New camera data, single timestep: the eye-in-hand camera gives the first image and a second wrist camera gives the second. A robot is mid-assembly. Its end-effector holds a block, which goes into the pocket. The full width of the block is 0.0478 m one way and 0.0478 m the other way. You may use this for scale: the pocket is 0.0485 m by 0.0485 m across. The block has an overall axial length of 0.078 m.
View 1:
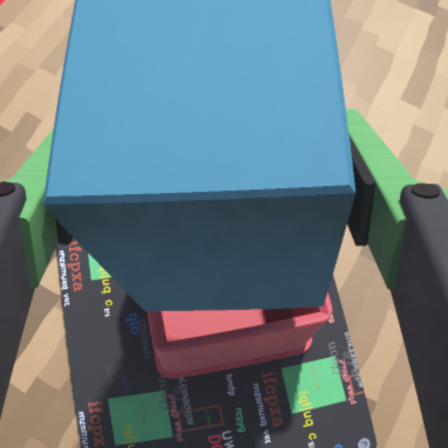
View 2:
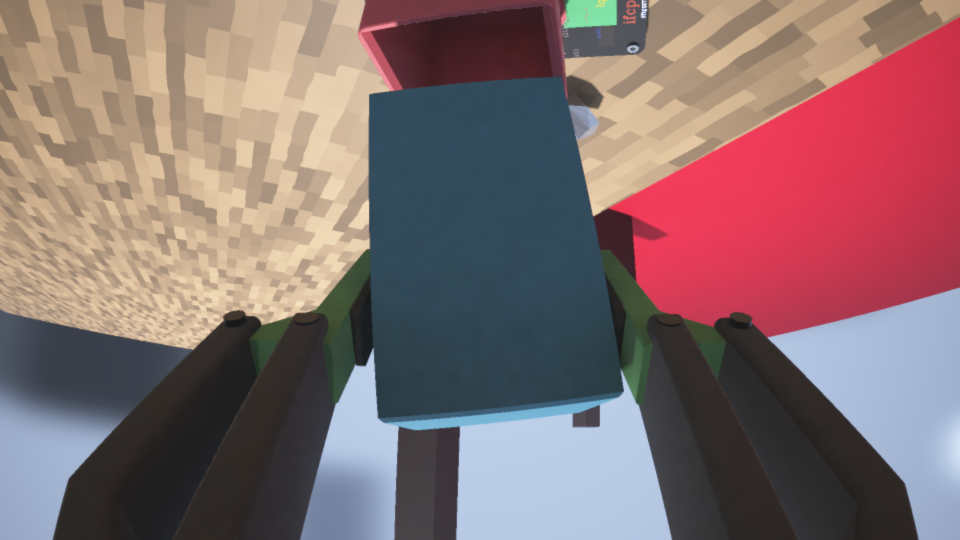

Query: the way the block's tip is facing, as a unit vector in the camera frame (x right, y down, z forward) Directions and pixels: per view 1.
[0.12, 0.49, 0.87]

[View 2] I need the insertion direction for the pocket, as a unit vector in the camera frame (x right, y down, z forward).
[0.03, -0.95, 0.31]

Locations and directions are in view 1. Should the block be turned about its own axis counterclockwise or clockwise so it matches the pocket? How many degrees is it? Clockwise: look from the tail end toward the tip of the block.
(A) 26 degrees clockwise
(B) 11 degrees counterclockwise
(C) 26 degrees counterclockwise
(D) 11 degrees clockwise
B

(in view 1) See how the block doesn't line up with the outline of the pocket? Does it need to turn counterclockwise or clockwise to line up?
counterclockwise

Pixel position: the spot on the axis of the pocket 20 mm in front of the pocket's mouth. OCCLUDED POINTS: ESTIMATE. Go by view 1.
(231, 229)

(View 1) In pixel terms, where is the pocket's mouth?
(228, 252)

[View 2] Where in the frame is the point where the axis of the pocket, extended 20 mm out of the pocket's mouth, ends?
(469, 129)

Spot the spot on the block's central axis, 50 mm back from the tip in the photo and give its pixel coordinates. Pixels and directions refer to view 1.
(214, 144)

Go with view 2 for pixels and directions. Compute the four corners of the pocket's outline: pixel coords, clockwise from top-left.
(369, 36), (542, 11), (558, 114), (420, 126)

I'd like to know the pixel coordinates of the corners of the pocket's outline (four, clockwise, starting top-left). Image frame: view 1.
(140, 196), (284, 172), (321, 310), (164, 340)

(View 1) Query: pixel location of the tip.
(233, 227)

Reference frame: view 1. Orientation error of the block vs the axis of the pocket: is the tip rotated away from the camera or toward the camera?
away

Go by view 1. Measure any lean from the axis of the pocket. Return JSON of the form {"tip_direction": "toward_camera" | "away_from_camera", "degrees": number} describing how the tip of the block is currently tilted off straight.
{"tip_direction": "away_from_camera", "degrees": 2}

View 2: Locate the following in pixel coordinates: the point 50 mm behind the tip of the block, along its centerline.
(487, 303)

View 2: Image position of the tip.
(468, 134)

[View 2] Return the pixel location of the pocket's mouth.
(472, 76)

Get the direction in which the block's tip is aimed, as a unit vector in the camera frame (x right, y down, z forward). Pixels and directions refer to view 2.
[-0.10, -0.94, 0.33]

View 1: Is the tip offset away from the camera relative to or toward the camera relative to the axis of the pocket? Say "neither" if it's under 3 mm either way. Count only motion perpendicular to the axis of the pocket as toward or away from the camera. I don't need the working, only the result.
neither

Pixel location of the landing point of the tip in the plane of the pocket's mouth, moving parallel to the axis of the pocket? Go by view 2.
(471, 76)

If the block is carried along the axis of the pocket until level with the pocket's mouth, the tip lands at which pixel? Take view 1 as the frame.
(229, 252)

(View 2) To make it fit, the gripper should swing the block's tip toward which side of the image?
Right

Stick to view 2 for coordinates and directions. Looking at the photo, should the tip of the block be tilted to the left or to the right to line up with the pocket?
To the right.
